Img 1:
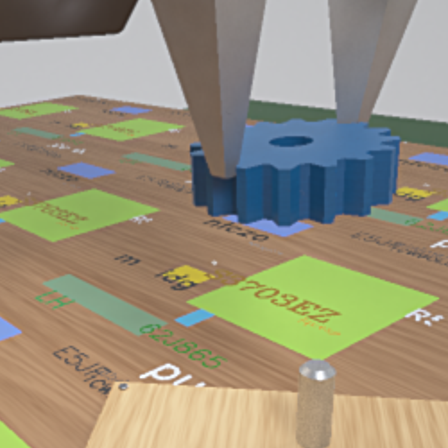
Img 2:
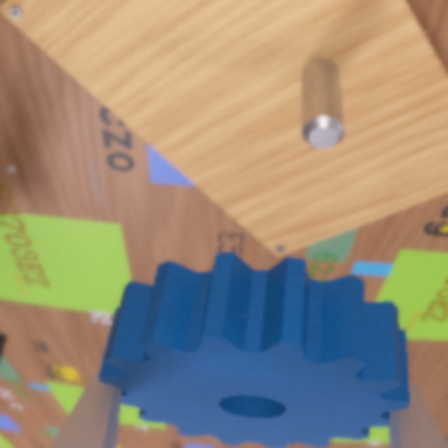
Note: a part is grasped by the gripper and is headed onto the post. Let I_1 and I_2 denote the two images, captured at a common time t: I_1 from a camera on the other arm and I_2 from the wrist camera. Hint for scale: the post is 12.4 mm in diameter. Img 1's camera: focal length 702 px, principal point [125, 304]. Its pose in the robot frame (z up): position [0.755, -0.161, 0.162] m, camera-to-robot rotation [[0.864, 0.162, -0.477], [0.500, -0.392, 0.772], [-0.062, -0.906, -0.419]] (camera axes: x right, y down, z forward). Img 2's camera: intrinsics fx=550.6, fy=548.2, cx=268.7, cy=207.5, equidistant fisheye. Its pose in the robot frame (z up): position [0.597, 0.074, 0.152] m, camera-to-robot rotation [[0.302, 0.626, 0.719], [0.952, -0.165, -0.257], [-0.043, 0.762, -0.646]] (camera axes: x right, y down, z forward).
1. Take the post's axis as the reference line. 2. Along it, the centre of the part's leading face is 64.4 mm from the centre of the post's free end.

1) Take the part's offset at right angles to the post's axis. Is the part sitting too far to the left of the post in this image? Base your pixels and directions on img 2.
Yes
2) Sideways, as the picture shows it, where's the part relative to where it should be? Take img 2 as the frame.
Too far left
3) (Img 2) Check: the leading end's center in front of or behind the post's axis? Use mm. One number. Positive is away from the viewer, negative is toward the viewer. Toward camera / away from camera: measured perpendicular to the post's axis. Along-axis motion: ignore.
-4
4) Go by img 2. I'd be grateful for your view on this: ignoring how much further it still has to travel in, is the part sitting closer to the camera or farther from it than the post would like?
closer
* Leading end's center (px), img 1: [290, 192]
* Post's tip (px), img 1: [317, 365]
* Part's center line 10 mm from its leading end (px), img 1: [290, 159]
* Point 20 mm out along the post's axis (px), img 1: [320, 313]
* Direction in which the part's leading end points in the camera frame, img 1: [0.09, 0.90, 0.43]
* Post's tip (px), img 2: [323, 137]
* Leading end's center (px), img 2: [259, 337]
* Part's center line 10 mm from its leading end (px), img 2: [254, 382]
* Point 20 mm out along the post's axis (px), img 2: [325, 190]
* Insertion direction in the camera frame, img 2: [0.04, -0.76, 0.65]
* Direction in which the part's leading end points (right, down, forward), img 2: [0.08, -0.75, 0.65]
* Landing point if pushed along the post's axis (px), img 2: [271, 126]
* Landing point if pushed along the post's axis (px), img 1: [283, 378]
